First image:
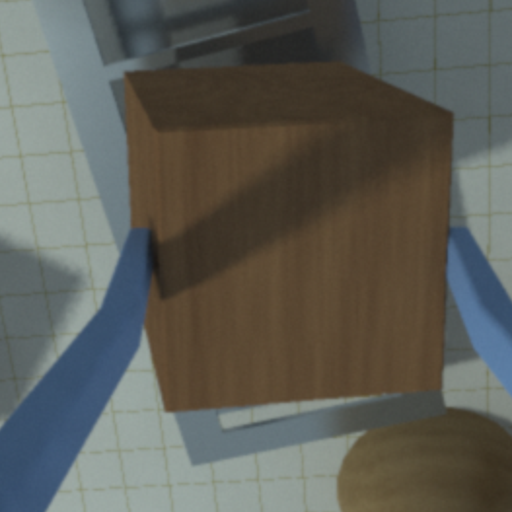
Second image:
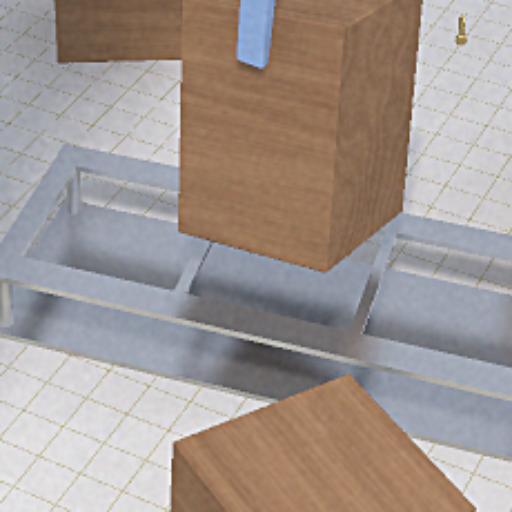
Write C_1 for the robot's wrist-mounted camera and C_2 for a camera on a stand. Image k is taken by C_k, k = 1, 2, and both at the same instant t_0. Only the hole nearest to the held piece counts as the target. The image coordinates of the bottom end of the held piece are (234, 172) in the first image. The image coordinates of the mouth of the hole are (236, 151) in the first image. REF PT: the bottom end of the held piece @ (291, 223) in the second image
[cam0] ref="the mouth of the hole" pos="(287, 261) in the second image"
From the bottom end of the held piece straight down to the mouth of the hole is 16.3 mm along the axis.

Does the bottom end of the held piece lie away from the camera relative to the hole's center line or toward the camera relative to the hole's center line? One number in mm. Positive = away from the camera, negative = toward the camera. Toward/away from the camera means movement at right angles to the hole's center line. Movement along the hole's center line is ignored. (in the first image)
-0.1

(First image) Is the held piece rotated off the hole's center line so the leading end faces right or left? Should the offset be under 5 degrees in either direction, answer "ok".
left

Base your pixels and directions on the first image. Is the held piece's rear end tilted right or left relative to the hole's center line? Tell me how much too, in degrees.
right, 10 degrees

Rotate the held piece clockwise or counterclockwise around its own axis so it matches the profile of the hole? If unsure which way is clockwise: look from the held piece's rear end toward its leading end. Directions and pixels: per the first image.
counterclockwise

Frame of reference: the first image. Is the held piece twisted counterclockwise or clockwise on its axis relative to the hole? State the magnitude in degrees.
clockwise, 15 degrees

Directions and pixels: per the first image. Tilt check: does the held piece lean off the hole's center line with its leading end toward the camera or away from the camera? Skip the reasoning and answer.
away

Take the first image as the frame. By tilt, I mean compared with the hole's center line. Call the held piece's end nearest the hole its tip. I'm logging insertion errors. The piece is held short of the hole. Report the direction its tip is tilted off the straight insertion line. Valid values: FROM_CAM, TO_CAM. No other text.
FROM_CAM
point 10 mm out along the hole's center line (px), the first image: (236, 164)
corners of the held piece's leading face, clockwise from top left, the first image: (126, 73), (336, 64), (334, 264), (135, 278)
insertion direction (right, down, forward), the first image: [0.04, -0.41, 0.91]
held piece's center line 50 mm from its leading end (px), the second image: (299, 76)
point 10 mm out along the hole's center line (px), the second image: (290, 237)
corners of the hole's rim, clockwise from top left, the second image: (232, 198), (386, 230), (349, 330), (185, 293)
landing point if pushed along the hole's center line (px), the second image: (287, 261)
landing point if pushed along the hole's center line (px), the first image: (235, 151)

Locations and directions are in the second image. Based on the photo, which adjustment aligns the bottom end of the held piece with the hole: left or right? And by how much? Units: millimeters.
right, 0.2 mm
